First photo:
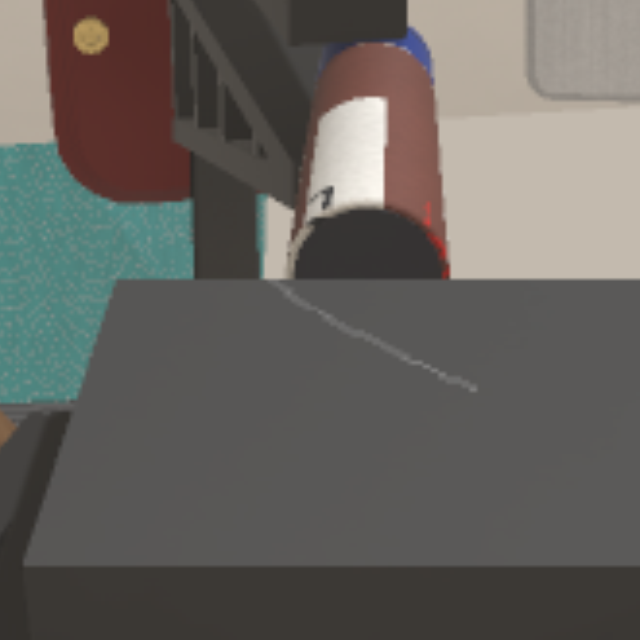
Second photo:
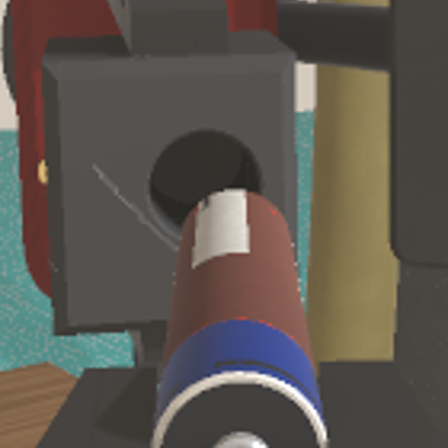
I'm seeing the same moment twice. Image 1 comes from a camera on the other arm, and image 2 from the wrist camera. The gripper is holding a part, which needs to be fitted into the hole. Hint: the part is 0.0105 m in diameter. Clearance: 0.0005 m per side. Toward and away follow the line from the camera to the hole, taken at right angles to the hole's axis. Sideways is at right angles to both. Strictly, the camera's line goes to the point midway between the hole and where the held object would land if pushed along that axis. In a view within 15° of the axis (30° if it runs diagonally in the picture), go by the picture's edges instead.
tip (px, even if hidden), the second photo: (235, 242)
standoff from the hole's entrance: 12 mm

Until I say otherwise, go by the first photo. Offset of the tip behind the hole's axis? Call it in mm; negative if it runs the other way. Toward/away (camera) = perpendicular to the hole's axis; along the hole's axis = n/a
-2

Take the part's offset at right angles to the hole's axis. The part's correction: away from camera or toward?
Away from the camera.
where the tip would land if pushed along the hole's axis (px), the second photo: (222, 211)

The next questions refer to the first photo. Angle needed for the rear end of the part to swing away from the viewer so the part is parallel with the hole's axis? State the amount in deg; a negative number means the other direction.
-6

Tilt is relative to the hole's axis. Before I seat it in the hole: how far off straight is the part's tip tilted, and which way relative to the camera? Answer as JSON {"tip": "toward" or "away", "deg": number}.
{"tip": "toward", "deg": 6}
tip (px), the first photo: (367, 277)
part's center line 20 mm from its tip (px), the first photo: (372, 163)
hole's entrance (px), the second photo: (204, 187)
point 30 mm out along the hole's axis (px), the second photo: (238, 278)
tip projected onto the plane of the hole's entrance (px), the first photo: (364, 389)
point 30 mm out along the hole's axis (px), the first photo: (405, 167)

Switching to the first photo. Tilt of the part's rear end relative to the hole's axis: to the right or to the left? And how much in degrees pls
0°
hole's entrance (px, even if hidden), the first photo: (410, 415)
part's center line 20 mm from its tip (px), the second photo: (236, 316)
